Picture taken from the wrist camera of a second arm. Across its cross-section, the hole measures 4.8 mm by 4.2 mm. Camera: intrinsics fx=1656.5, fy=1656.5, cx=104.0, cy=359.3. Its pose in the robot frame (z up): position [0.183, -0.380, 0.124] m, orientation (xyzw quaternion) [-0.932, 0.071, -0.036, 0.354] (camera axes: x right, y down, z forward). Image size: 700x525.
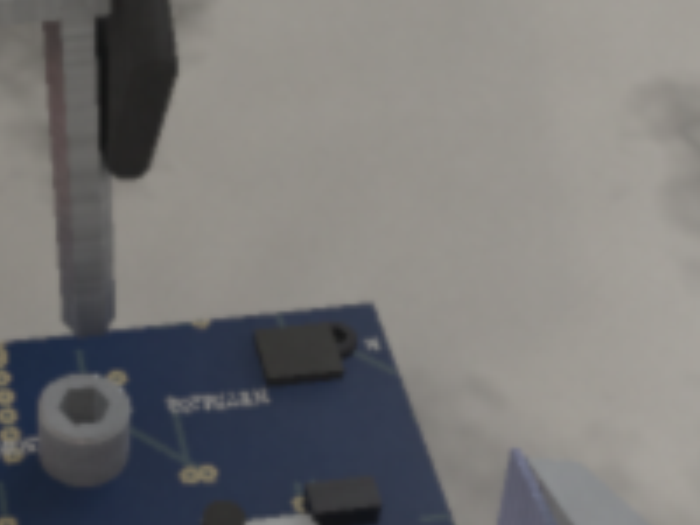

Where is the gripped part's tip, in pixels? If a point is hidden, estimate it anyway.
[89, 321]
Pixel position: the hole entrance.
[84, 405]
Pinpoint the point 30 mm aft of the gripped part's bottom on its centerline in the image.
[75, 34]
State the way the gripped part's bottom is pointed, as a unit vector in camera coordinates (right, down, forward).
[0.03, 0.66, 0.75]
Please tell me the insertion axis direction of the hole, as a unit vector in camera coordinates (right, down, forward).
[-0.02, 0.66, 0.75]
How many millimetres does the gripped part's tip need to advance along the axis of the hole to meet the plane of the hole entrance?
10.4 mm
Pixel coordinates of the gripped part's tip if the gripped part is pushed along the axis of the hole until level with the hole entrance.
[87, 400]
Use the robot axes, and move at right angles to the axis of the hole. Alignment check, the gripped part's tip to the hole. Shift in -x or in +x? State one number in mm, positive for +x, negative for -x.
-0.4
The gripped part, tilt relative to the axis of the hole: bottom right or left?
right
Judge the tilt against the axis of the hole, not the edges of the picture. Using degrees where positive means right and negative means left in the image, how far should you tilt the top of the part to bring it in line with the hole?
2°
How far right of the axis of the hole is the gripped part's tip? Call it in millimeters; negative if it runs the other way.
0.3
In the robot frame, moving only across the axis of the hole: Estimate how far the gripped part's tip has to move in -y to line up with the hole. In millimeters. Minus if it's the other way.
0.5
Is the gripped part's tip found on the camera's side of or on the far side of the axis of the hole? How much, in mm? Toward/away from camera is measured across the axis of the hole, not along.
far side, 0.6 mm
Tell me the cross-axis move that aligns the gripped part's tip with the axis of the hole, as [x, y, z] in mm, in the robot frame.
[-0.4, -0.5, 0.0]
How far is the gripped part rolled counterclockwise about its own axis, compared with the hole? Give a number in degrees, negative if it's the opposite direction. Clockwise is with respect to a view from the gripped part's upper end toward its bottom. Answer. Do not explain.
-1
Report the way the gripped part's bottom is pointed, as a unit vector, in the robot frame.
[0.04, 0.00, -1.00]
